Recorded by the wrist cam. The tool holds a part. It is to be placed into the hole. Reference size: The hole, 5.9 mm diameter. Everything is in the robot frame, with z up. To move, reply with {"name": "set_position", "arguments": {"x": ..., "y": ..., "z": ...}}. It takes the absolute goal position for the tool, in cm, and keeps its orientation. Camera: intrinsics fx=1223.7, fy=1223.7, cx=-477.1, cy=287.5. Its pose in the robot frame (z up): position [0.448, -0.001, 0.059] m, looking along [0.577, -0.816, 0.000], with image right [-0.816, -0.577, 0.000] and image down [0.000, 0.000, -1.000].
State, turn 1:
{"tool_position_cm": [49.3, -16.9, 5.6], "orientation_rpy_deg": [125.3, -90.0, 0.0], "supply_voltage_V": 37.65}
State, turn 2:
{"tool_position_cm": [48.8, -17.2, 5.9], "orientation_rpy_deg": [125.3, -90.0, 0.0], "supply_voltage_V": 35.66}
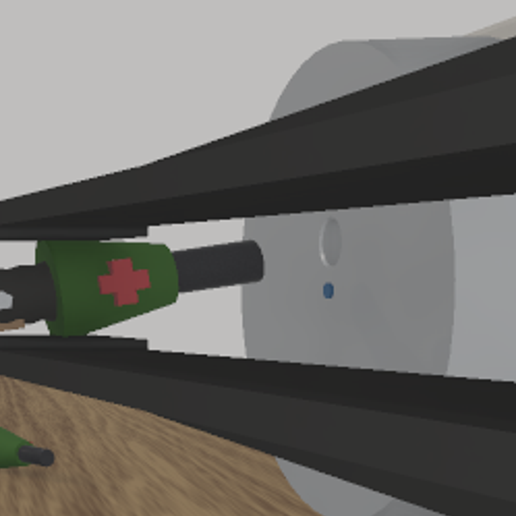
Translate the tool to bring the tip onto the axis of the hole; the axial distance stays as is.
{"name": "set_position", "arguments": {"x": 48.8, "y": -17.2, "z": 6.1}}
